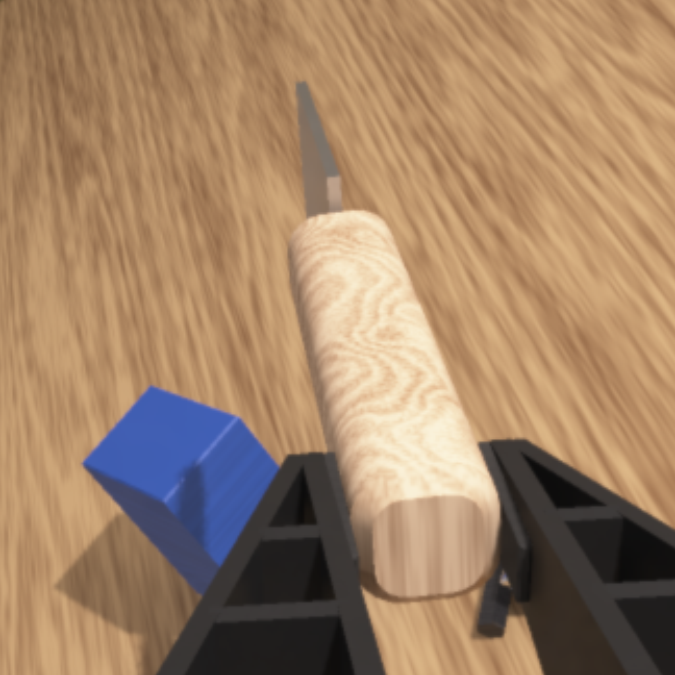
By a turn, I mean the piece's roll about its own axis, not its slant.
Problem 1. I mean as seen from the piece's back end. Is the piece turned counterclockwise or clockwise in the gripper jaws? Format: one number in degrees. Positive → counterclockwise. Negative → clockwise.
+3
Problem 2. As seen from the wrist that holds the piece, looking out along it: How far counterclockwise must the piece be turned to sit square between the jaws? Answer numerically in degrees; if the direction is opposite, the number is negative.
-3
